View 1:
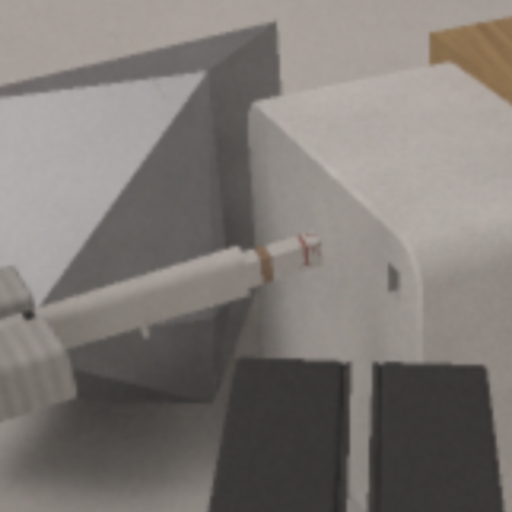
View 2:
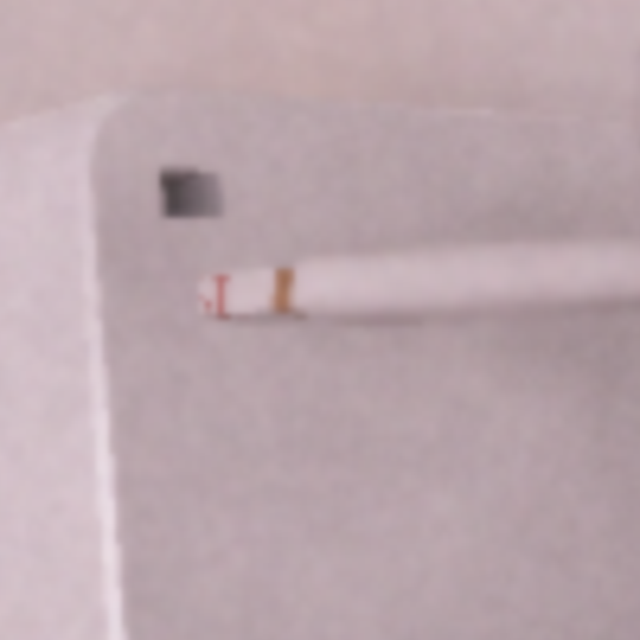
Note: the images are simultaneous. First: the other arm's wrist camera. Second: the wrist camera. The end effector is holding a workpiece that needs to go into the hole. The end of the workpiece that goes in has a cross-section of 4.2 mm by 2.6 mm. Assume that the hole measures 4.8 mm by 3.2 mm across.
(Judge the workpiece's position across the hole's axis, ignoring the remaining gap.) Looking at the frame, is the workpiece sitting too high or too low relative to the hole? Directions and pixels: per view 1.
Too high
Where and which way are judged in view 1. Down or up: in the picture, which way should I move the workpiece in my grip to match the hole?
down
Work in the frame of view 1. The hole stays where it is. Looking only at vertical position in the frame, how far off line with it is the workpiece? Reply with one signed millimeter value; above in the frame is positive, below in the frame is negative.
+7.0 mm
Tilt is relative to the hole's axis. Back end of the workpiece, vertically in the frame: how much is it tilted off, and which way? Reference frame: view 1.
2.8°, down
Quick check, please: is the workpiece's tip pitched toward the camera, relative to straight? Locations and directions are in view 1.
Yes
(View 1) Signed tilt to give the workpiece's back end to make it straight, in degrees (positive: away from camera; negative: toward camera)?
-5.6°
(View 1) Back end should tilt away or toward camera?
toward
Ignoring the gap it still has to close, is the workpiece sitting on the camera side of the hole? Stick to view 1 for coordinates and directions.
No
